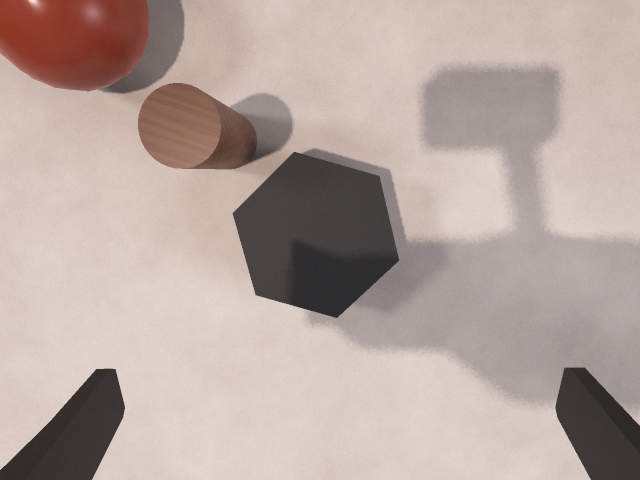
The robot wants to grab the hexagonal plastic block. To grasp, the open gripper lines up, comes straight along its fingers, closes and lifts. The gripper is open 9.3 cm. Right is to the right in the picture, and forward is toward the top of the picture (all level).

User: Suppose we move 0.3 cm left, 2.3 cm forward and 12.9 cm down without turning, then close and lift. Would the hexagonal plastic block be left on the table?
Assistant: No

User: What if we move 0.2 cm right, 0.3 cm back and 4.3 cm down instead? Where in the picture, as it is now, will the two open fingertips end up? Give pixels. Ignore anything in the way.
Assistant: (192, 333) and (496, 331)

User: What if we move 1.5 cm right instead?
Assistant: (187, 389) and (630, 388)

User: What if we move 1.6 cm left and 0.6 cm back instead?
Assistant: (48, 411) and (478, 412)

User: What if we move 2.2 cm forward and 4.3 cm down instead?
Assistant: (181, 252) and (494, 248)

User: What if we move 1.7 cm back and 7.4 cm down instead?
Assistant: (212, 340) and (460, 339)
